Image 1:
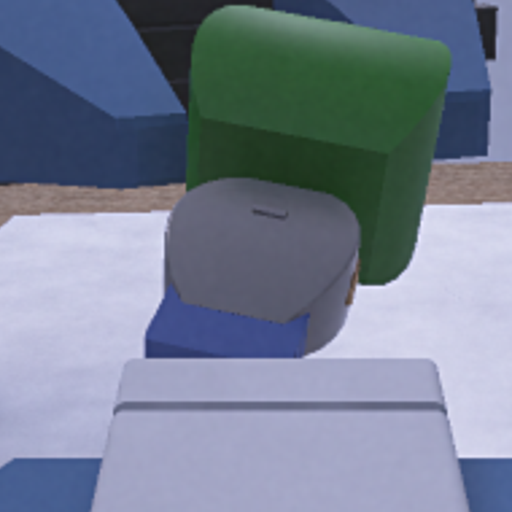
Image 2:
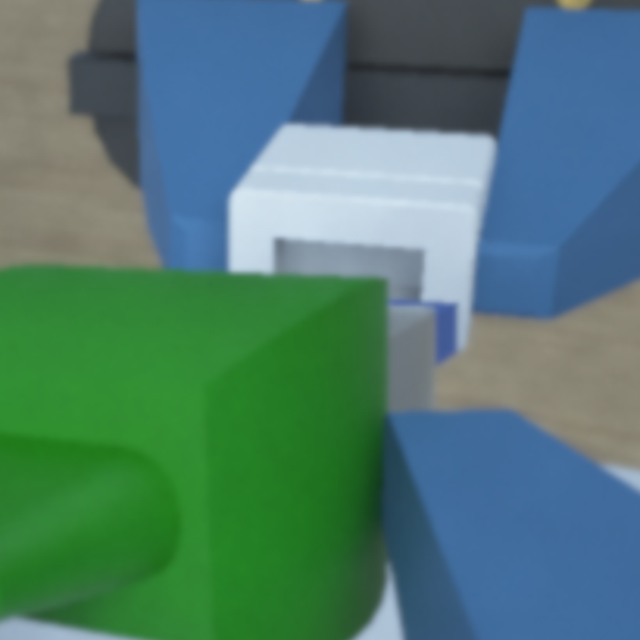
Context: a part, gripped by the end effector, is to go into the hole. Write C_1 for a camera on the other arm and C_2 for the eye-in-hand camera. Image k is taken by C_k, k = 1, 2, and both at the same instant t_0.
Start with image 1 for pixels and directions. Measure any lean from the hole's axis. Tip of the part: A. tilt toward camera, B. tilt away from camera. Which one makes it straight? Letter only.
A
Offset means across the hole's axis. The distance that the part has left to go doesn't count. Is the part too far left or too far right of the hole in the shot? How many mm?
Left, 5.4 mm
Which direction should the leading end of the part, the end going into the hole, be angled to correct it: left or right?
right
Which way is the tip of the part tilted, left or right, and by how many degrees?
Left, 12 degrees
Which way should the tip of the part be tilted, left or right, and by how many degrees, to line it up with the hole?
Right, 12 degrees
